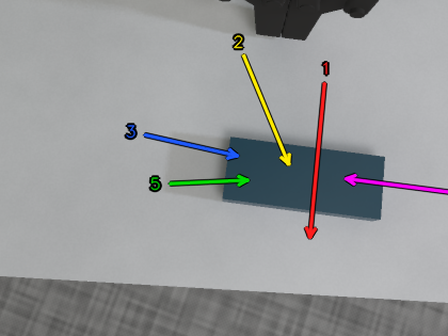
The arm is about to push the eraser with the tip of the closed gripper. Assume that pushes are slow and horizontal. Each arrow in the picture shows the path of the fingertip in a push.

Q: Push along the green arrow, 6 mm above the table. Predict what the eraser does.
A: It slides along with almost no turn.
